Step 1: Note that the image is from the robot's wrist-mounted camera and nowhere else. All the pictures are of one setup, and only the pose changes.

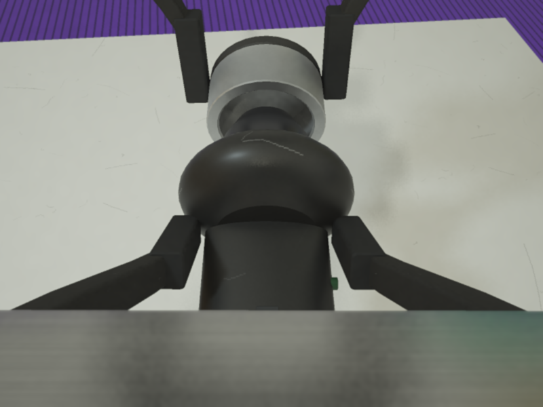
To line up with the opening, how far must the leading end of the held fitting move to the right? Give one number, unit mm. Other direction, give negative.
0.0
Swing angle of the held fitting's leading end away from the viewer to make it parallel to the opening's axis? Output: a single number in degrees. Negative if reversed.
0
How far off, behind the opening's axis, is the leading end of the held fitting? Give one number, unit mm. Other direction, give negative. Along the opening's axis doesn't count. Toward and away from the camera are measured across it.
0.0
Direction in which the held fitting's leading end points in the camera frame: [0.00, -0.83, 0.55]
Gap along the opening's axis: 0.8 mm

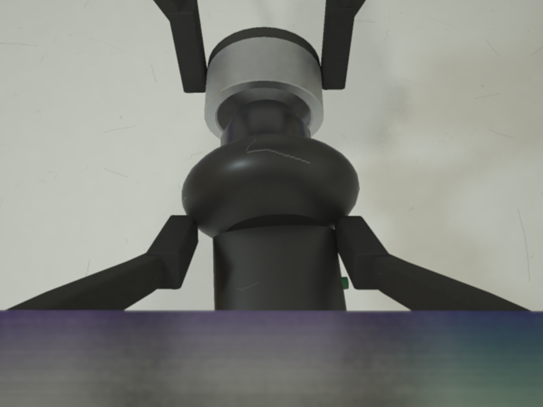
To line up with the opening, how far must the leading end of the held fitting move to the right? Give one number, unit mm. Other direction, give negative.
0.0
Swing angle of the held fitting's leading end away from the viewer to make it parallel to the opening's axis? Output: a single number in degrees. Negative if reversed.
0
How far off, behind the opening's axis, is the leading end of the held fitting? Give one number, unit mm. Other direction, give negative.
-4.7
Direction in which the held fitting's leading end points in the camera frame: [-0.07, -0.90, 0.43]
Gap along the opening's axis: 3.2 mm

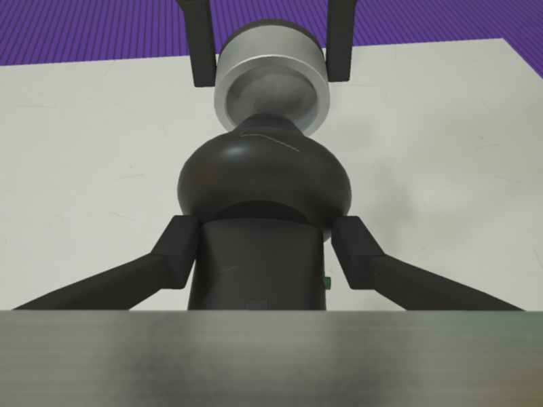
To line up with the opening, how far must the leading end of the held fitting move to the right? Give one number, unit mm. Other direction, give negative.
1.5
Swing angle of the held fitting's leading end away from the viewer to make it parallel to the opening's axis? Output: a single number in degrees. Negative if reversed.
0
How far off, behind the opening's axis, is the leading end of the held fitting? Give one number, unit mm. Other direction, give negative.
6.2
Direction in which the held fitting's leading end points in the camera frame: [0.05, -0.78, 0.62]
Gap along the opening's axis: 9.2 mm
